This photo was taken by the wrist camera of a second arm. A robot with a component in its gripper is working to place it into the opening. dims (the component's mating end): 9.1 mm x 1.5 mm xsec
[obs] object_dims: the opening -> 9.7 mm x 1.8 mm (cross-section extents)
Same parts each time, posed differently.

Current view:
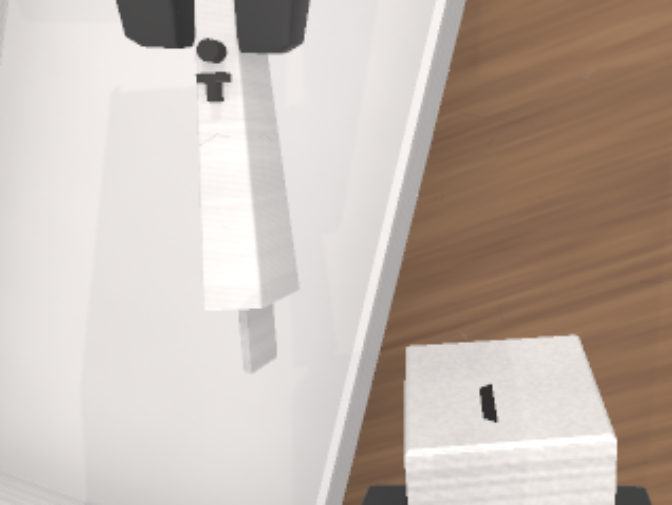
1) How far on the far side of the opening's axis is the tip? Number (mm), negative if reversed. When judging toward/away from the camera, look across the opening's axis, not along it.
9.0

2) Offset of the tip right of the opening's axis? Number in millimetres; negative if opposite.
-29.2

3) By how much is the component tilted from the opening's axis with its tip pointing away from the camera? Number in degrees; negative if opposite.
-16
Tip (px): [259, 365]
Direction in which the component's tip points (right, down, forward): [0.06, 0.99, 0.09]

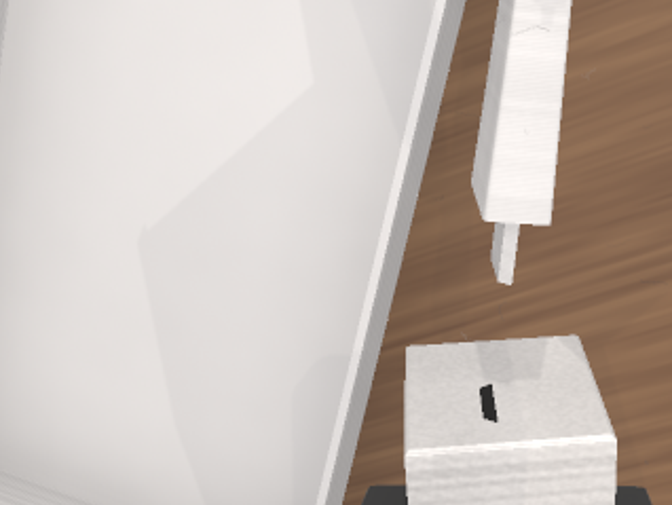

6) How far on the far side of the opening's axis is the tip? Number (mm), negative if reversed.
-0.3

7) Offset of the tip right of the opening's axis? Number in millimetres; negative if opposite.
2.0

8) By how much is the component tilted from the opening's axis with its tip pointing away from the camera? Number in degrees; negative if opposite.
-1
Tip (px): [500, 270]
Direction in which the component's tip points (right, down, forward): [-0.12, 0.93, 0.34]

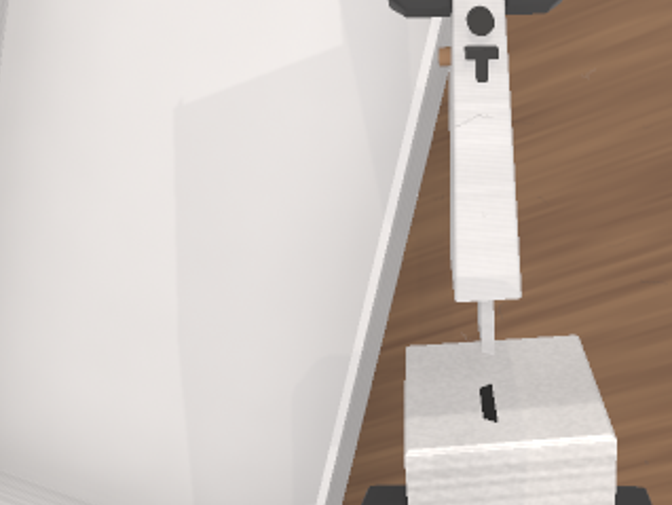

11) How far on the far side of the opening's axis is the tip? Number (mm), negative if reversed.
0.0

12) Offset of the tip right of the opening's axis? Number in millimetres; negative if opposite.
0.0

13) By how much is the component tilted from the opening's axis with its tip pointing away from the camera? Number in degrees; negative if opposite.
0
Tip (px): [486, 338]
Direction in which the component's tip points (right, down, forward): [0.02, 0.93, 0.36]

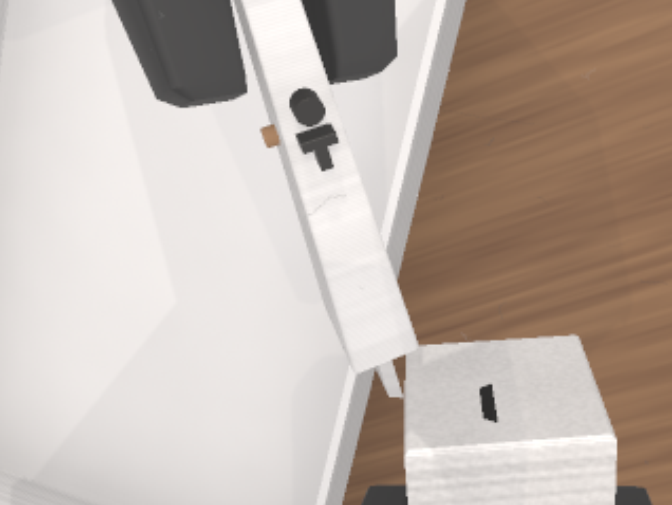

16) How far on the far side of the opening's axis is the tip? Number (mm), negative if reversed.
-3.2

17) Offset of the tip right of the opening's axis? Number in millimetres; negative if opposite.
-12.6

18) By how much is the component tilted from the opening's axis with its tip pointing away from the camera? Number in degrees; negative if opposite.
14
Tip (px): [386, 377]
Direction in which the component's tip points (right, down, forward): [0.14, 0.80, 0.58]

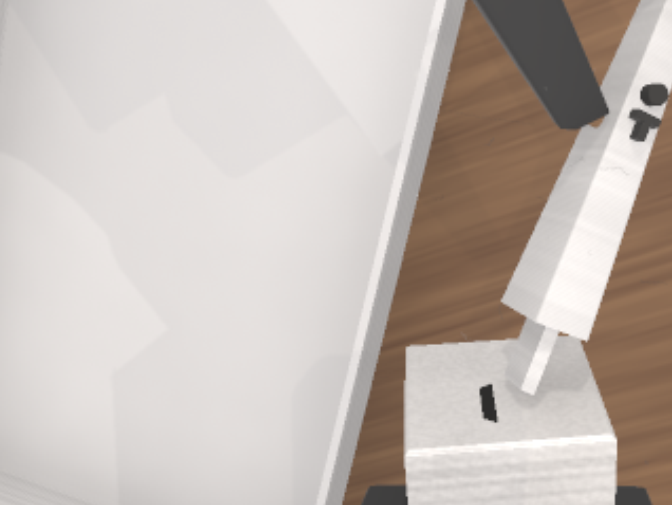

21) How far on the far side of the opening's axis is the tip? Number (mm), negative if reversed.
0.6

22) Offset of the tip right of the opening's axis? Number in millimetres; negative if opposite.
3.8

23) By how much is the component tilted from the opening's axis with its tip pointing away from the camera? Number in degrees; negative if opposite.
-23
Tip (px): [516, 384]
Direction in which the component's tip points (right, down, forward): [-0.37, 0.93, -0.03]
